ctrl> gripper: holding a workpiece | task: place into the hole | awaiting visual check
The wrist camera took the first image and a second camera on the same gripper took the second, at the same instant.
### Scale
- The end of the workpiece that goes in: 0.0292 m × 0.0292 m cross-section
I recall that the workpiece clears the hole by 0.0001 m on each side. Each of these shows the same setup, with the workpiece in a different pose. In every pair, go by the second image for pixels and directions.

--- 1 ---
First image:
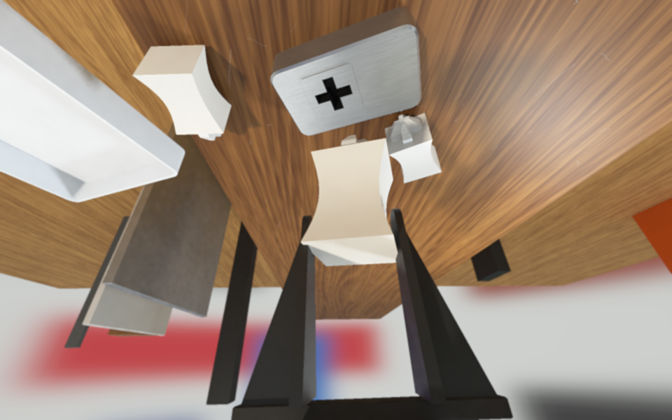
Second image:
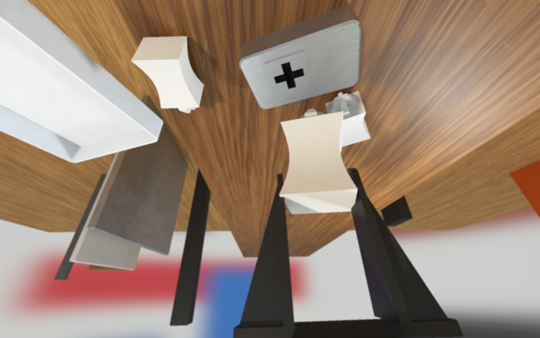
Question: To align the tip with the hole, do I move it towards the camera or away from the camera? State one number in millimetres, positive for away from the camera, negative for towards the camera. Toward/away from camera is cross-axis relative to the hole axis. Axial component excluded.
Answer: 11.1

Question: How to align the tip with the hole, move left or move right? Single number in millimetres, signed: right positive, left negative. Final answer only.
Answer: -15.4
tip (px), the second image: (312, 115)
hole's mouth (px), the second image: (289, 76)
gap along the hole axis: 67.4 mm

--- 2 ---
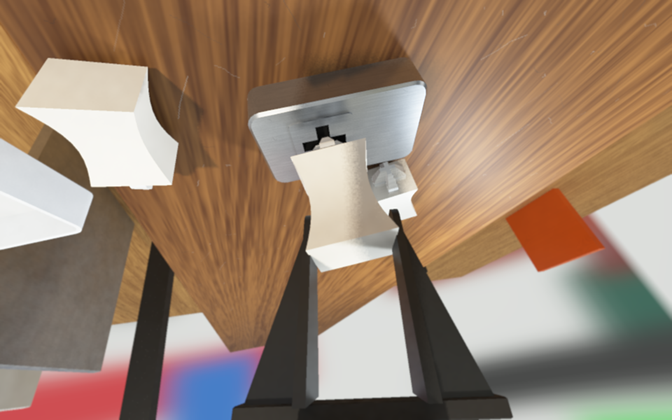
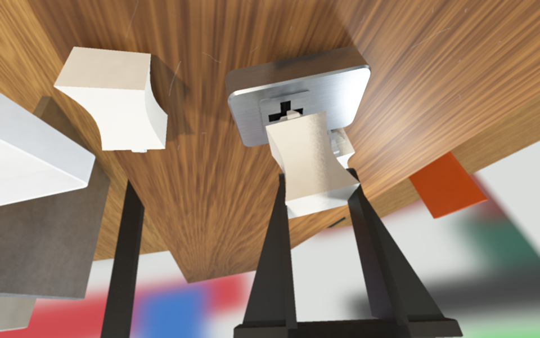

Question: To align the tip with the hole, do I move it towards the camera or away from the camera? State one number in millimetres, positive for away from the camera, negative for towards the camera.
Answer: 8.9

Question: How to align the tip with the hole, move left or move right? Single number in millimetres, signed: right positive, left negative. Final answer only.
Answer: -2.5
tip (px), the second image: (289, 116)
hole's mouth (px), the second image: (285, 115)
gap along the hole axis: 11.3 mm

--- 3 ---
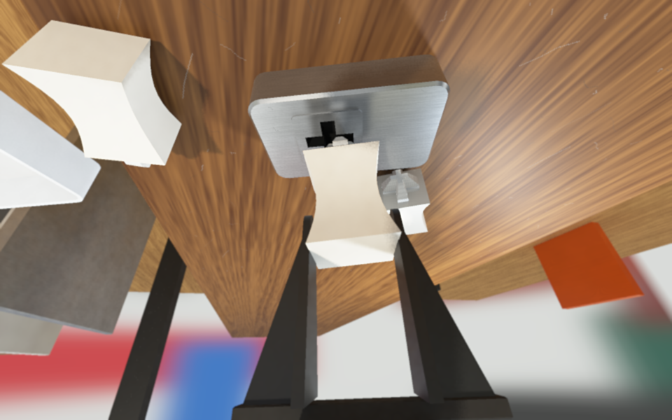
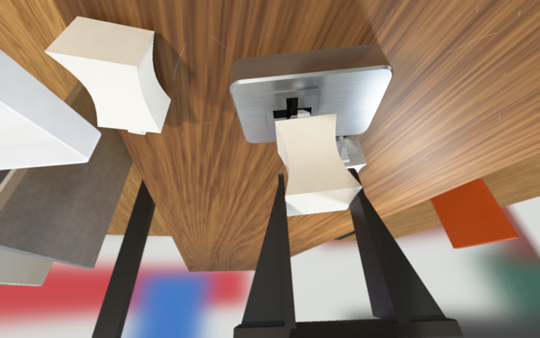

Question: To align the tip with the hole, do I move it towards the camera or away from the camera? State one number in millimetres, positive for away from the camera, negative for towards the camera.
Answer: -3.5

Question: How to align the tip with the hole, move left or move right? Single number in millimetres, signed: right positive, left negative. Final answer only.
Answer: -5.6
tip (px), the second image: (300, 116)
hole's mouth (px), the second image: (292, 113)
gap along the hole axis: 1.6 mm

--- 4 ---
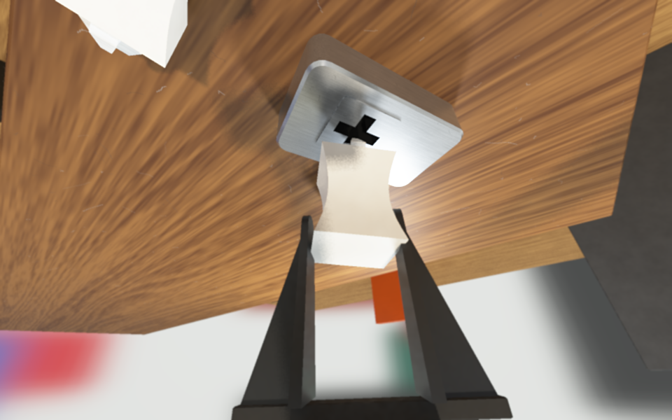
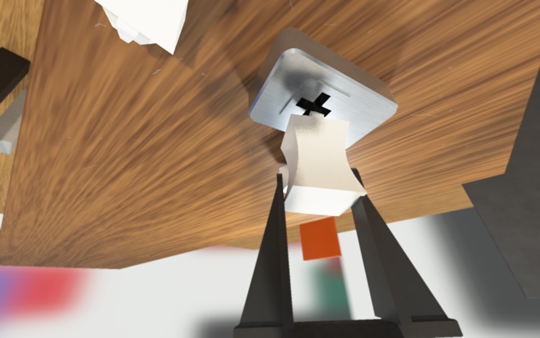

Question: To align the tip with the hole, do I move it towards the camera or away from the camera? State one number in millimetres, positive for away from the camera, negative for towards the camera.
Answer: -4.4

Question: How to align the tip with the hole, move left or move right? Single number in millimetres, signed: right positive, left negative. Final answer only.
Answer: 4.1
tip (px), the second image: (310, 117)
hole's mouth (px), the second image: (313, 108)
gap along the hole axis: 5.0 mm
